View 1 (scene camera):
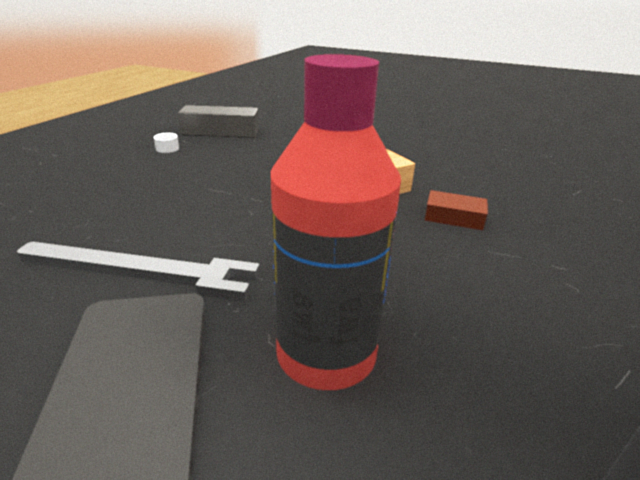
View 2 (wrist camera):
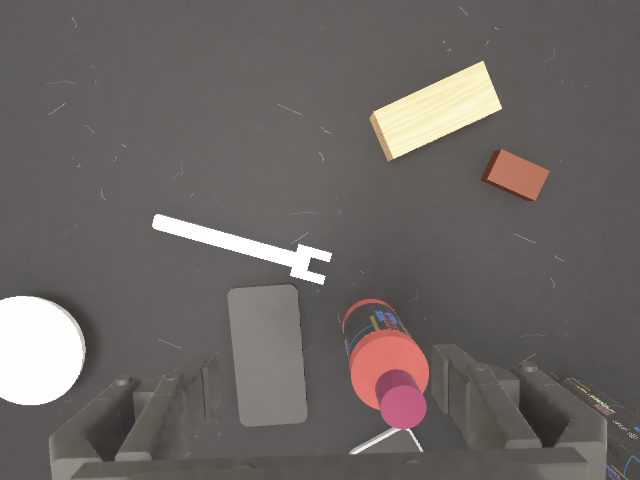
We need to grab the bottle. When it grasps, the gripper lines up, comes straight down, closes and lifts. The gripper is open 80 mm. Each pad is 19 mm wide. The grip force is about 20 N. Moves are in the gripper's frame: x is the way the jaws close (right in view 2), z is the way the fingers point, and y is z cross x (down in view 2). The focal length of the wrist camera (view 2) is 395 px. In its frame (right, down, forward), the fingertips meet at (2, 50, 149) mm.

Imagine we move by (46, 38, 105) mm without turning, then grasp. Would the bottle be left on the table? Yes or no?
Yes

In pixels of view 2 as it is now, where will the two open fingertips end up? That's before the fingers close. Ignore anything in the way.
(333, 358) and (456, 354)

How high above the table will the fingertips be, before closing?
131 mm
